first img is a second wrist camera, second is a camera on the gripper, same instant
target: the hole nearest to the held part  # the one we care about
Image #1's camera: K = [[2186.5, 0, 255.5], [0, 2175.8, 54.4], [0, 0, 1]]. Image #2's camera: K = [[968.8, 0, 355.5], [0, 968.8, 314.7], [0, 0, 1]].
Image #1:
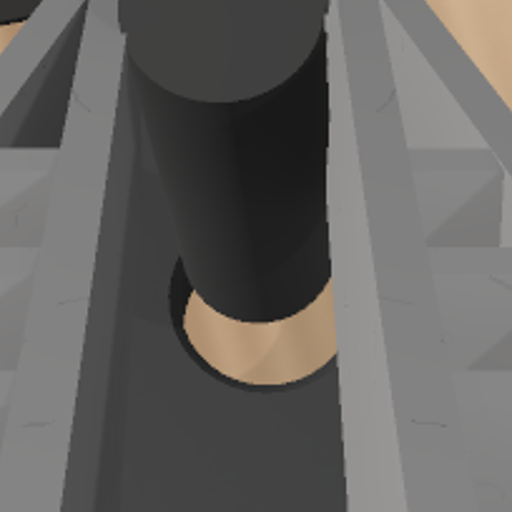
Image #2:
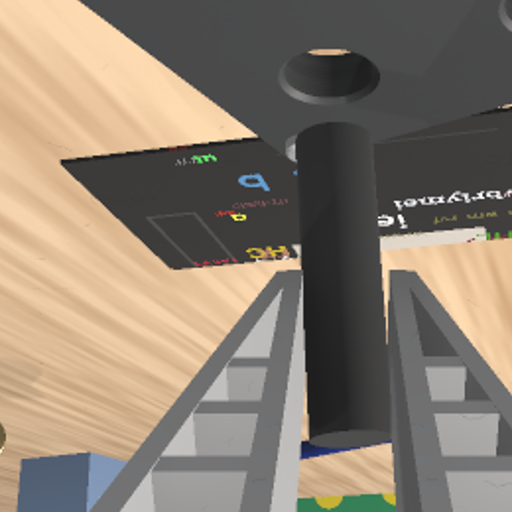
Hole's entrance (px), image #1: (267, 296)
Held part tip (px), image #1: (259, 248)
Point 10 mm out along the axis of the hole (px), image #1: (266, 255)
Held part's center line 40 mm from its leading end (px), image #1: (222, 14)
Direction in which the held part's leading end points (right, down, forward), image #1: [0.05, 0.38, 0.92]
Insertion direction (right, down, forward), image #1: [0.01, 0.38, 0.92]
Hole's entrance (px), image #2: (329, 78)
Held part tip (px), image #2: (333, 141)
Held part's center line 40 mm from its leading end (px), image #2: (351, 431)
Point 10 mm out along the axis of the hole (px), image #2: (330, 143)
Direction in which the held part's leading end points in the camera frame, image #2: [-0.06, -0.95, 0.32]
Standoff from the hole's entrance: 9.4 mm
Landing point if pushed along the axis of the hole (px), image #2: (332, 80)
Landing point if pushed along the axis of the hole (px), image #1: (260, 288)

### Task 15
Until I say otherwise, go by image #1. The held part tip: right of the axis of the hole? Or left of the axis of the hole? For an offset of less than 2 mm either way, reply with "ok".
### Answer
ok

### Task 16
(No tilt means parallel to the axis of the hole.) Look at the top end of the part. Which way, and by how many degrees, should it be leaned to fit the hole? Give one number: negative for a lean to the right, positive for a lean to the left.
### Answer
-2°

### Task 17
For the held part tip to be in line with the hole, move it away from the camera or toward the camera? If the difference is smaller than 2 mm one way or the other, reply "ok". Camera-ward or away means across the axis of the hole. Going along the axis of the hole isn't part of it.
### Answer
ok

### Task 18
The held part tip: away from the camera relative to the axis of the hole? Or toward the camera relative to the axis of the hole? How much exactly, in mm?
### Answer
Away, 0.6 mm

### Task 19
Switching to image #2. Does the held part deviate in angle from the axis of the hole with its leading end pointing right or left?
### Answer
Left
